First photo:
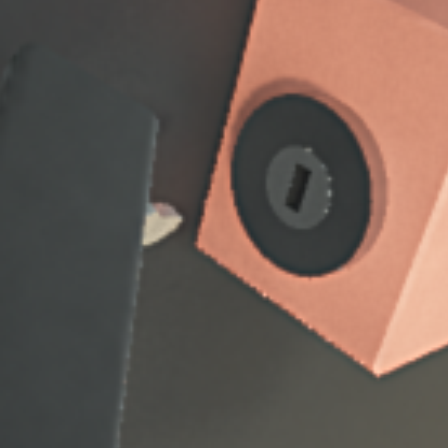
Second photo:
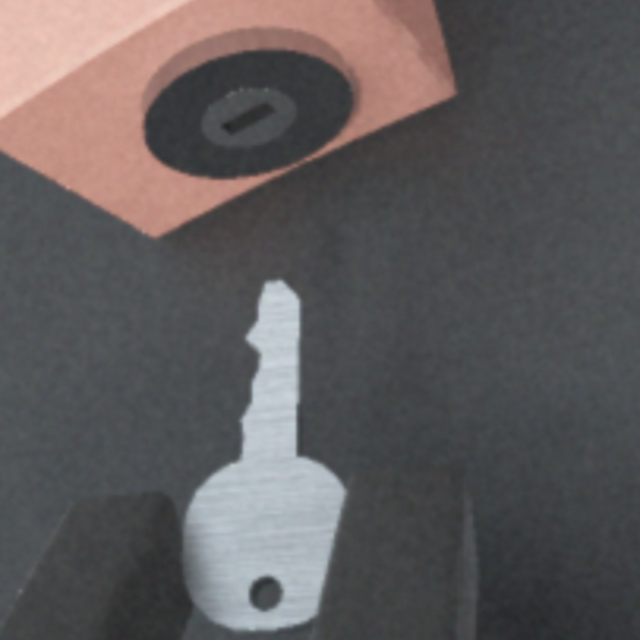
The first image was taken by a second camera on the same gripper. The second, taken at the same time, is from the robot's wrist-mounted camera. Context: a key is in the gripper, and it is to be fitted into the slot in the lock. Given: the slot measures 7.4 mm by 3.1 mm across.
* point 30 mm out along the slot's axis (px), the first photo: [153, 220]
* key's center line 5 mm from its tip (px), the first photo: [149, 220]
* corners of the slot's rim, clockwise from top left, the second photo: [219, 125], [266, 101], [278, 111], [231, 135]
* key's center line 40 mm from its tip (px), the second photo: [269, 606]
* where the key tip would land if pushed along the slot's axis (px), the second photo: [247, 117]
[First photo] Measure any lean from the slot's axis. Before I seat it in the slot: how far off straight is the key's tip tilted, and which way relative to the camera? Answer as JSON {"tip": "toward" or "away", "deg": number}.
{"tip": "away", "deg": 11}
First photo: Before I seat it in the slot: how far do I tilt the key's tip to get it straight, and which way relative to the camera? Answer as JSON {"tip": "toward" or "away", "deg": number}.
{"tip": "toward", "deg": 11}
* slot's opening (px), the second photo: [248, 118]
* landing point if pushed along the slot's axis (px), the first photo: [299, 188]
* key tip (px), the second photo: [276, 286]
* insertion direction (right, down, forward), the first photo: [0.63, -0.27, 0.73]
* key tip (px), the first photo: [172, 217]
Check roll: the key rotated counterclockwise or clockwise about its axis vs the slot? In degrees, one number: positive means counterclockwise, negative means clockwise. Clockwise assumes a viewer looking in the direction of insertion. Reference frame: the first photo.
-17
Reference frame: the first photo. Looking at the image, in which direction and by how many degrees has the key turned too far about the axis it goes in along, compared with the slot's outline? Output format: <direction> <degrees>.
clockwise 17
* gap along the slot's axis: 26.7 mm
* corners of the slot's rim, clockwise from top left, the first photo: [297, 161], [311, 171], [298, 213], [284, 204]
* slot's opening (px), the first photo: [297, 188]
